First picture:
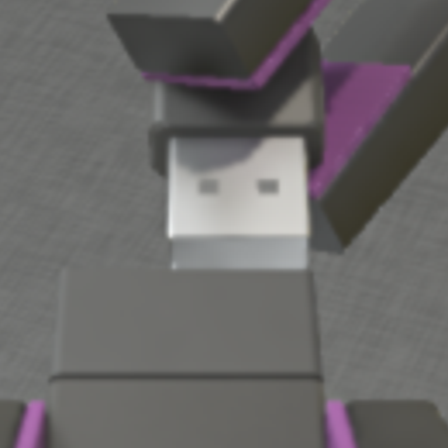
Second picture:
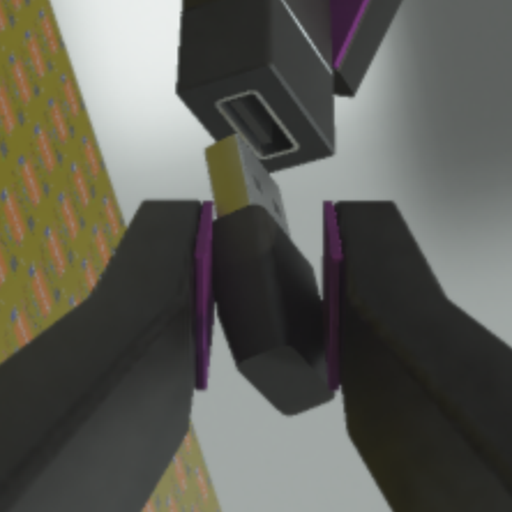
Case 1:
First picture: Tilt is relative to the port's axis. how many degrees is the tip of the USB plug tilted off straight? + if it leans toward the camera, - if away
-11°
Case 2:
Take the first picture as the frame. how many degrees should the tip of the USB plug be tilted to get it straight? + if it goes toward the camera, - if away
+11°
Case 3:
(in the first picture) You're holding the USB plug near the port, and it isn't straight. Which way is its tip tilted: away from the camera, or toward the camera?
away
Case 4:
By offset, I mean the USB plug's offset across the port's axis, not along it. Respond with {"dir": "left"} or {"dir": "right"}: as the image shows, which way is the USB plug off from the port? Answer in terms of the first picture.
{"dir": "right"}
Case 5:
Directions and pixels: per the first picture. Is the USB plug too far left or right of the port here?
right
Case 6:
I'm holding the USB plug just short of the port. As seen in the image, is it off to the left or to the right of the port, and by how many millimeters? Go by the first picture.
To the right, 5 mm
